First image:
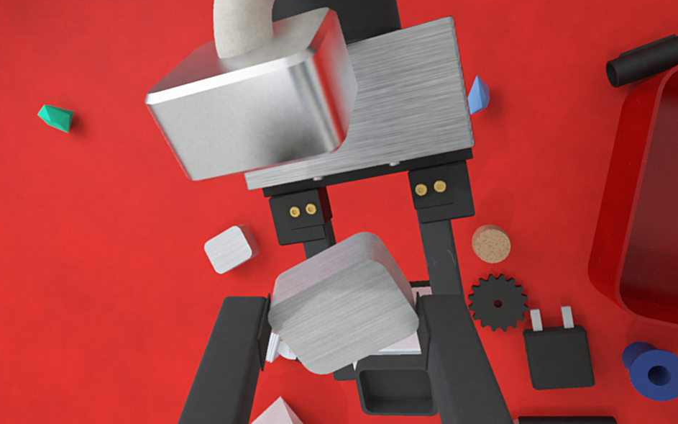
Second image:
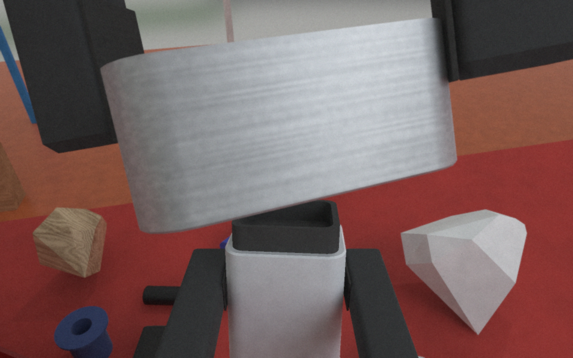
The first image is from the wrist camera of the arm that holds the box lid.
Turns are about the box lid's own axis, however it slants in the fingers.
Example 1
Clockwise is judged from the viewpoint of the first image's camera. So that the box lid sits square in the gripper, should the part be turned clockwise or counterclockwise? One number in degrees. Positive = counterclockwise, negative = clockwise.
-31

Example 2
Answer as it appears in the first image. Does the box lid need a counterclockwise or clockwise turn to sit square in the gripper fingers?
Clockwise

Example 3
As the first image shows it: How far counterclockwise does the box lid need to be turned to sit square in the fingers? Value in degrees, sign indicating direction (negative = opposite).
-31

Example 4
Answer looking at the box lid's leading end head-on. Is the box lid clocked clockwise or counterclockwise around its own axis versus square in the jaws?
Clockwise
